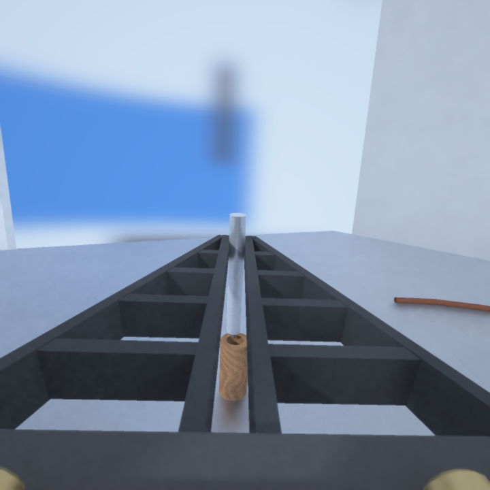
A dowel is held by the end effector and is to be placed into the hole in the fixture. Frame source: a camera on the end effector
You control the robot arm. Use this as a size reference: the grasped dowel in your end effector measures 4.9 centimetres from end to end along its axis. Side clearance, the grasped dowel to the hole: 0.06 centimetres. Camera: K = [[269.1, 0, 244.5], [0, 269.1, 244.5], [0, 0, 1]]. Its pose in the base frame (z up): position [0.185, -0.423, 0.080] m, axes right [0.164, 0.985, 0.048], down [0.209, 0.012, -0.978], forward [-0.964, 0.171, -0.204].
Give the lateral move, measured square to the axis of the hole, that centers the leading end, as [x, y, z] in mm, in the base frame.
[1.6, 0.4, 0.0]

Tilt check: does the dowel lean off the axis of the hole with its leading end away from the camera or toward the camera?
away

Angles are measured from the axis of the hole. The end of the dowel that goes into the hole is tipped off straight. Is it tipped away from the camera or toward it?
away

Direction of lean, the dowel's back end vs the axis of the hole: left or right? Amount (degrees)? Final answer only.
0°

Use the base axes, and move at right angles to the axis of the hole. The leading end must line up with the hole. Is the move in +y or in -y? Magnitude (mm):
0 mm

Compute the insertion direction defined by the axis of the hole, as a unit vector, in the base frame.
[0.00, 0.00, -1.00]

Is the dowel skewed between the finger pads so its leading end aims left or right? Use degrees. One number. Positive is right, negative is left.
0

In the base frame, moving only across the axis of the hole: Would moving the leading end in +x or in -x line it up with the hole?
+x

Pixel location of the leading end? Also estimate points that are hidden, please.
x=233, y=337

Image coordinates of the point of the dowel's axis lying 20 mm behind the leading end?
x=235, y=292

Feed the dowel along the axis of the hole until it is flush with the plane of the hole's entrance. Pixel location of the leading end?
x=233, y=337
